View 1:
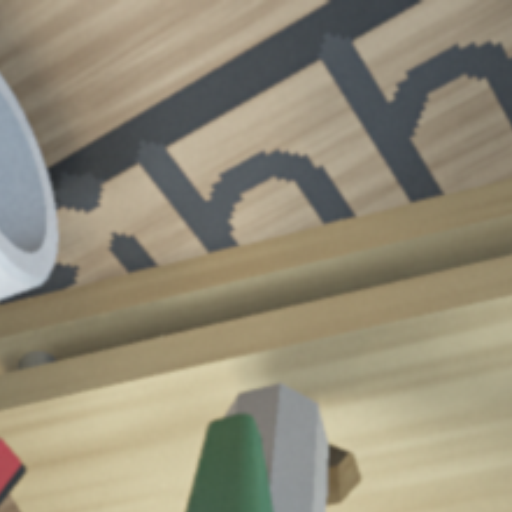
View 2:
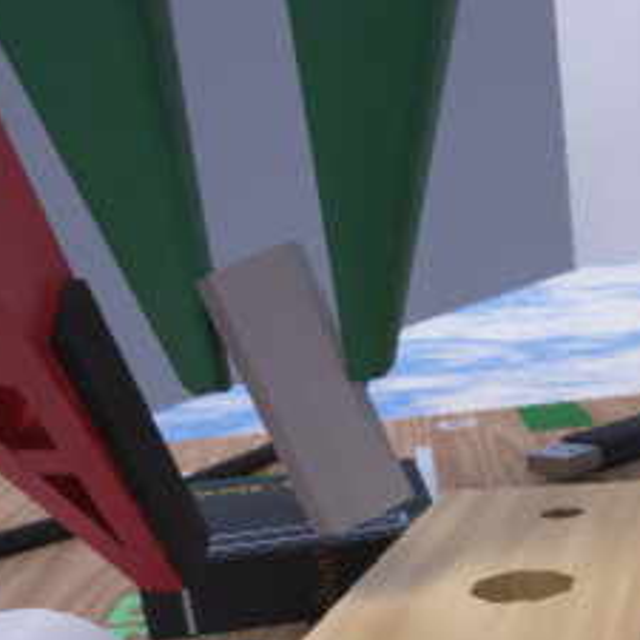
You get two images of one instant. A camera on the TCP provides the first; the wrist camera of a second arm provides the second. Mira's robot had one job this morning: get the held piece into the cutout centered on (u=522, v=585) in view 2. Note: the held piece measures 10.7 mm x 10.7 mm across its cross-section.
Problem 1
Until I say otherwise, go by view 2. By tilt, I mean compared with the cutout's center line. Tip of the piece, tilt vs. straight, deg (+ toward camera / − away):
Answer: 6°
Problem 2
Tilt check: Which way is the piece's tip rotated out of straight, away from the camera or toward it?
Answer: The tip is rotated 6° toward the camera.
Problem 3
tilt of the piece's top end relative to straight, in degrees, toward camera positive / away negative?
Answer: -6°
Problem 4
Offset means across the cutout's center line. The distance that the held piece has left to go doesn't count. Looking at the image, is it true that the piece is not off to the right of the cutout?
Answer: Yes
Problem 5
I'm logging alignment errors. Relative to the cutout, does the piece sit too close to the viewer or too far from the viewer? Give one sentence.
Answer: It sits too far from the viewer.
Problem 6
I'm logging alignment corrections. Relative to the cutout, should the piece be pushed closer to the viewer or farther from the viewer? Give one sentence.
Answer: It should be pushed closer to the viewer.
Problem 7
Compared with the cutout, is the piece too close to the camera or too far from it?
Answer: Too far
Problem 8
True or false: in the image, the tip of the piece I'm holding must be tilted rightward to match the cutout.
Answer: False
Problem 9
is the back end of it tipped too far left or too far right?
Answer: left
